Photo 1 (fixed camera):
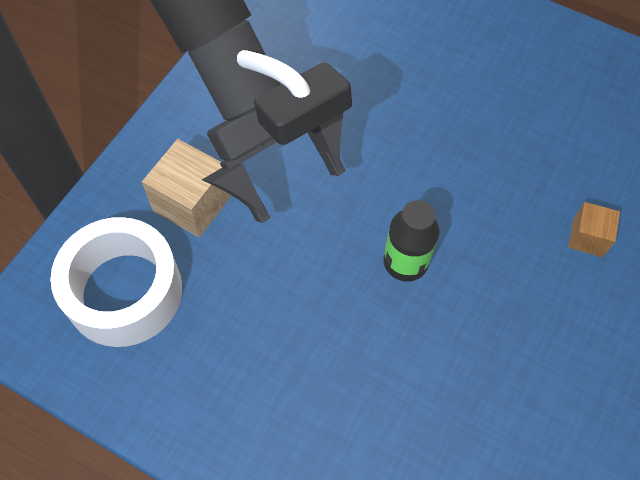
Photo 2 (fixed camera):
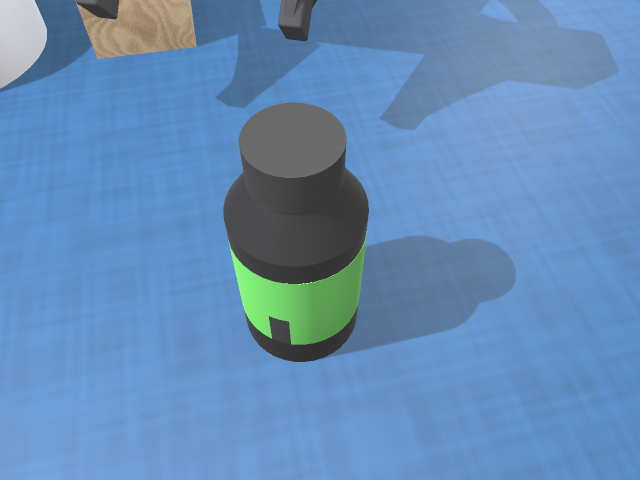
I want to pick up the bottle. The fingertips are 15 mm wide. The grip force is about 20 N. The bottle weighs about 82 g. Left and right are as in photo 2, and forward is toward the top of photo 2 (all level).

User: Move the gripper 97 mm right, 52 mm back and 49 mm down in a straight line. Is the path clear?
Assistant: Yes.
